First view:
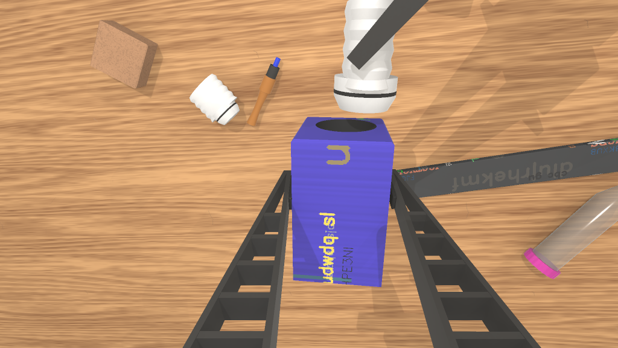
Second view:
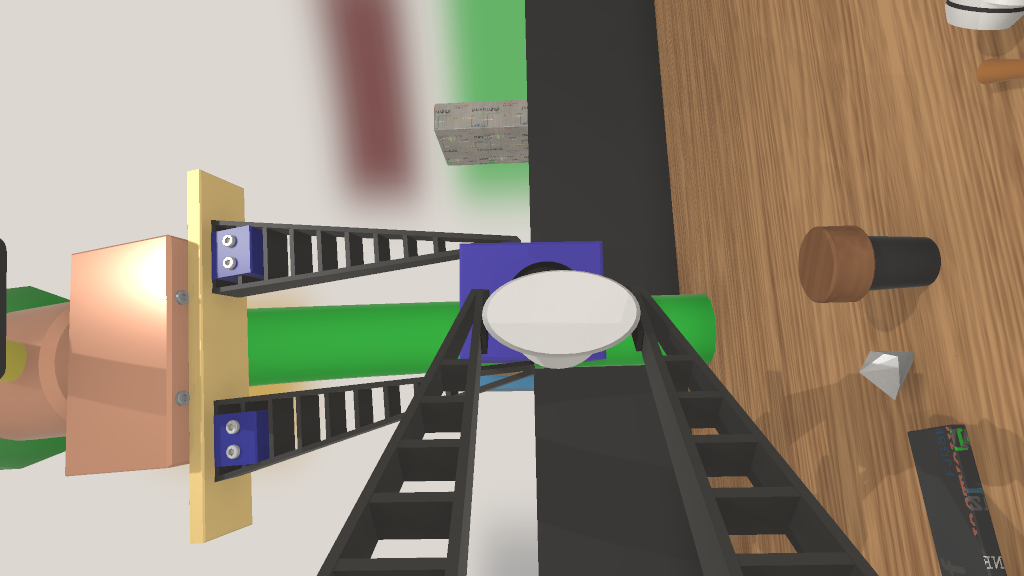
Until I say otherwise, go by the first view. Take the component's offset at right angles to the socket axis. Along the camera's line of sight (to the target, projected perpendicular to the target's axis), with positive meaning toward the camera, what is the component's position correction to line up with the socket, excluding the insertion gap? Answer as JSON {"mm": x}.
{"mm": 2.0}
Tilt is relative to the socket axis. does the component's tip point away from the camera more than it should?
yes
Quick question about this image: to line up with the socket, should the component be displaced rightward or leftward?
It should be displaced leftward.
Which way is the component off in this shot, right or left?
It's off to the right.
